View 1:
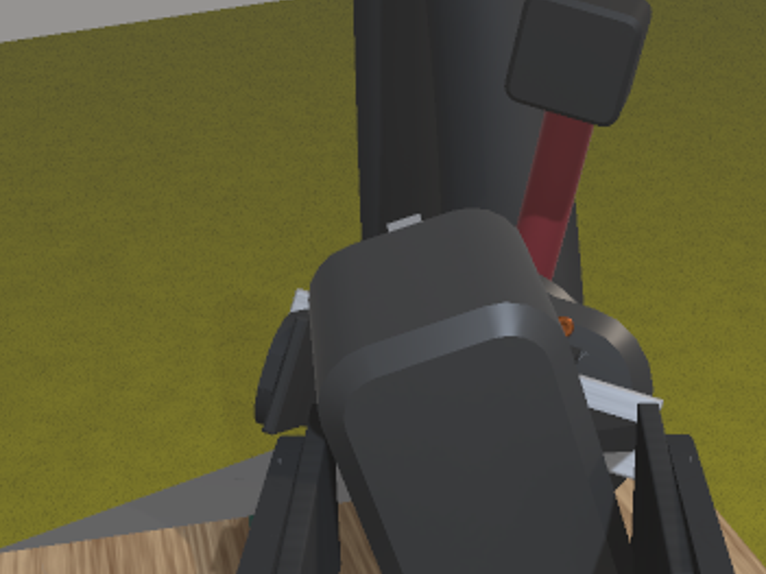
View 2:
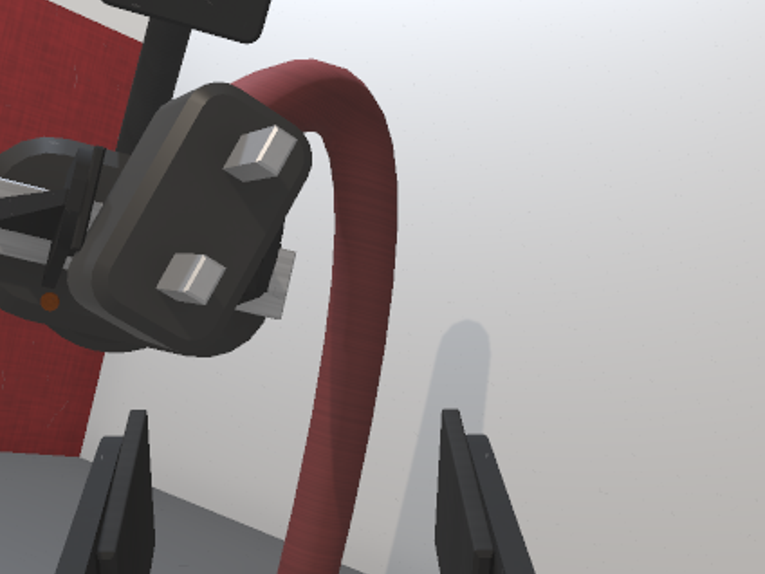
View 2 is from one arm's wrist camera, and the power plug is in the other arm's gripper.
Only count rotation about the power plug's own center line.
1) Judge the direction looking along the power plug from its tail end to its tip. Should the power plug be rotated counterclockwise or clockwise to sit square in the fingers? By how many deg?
17° clockwise
